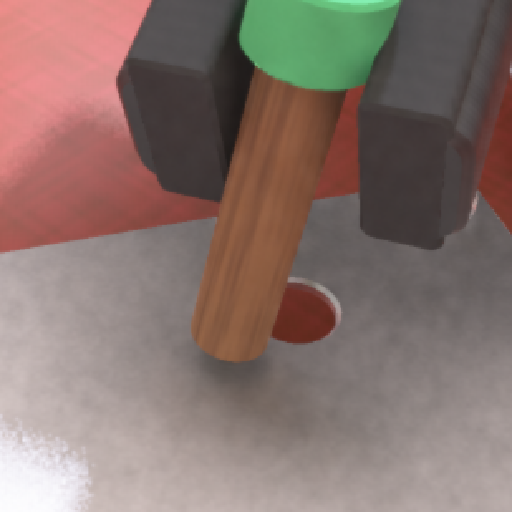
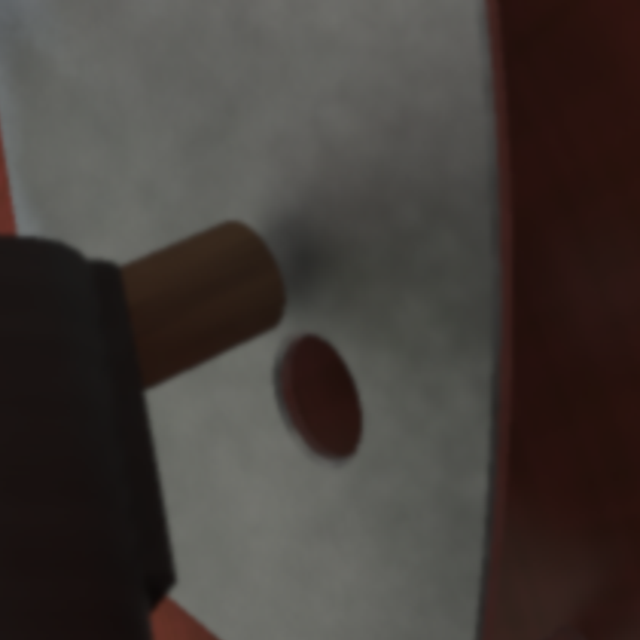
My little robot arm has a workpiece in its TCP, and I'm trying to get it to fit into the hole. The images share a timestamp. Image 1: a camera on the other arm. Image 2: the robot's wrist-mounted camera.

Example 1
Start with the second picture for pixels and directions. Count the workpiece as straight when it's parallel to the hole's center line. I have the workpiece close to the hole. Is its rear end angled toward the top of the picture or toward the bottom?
Bottom

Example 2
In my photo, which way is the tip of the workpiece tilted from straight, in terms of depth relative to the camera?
Toward the camera

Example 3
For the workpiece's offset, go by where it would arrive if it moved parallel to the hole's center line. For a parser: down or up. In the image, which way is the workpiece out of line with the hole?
up

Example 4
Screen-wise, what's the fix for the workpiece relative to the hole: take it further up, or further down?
Take it further down on the screen.
